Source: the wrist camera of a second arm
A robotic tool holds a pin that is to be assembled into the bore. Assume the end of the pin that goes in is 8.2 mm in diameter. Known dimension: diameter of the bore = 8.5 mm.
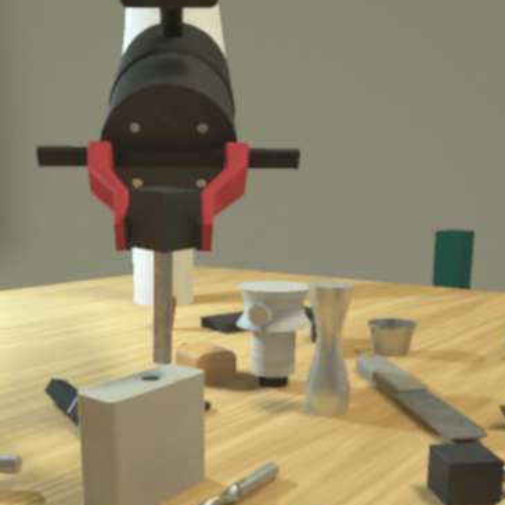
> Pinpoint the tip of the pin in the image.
[162, 361]
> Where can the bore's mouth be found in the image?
[150, 378]
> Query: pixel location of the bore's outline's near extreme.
[150, 381]
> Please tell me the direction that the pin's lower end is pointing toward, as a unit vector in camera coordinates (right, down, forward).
[-0.02, 0.96, 0.29]
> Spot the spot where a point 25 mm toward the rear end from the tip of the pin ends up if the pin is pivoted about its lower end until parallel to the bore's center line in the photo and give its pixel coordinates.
[161, 305]
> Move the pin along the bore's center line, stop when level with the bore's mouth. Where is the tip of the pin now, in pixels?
[162, 375]
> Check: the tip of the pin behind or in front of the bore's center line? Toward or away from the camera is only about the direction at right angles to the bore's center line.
Behind
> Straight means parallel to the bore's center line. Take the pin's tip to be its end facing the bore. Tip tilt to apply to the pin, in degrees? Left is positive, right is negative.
-2°
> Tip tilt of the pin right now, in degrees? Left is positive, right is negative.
+2°
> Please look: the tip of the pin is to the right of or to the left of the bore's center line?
Right
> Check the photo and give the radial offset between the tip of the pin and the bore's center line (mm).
7.0
